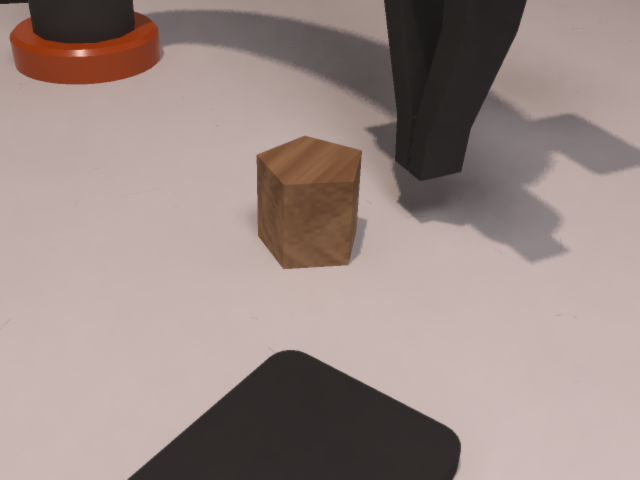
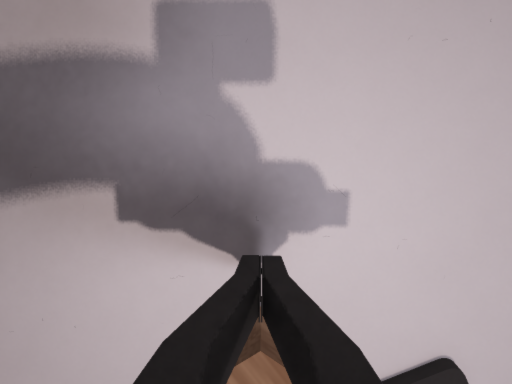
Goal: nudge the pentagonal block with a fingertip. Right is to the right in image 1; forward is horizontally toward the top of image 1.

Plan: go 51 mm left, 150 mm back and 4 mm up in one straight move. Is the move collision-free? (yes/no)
yes
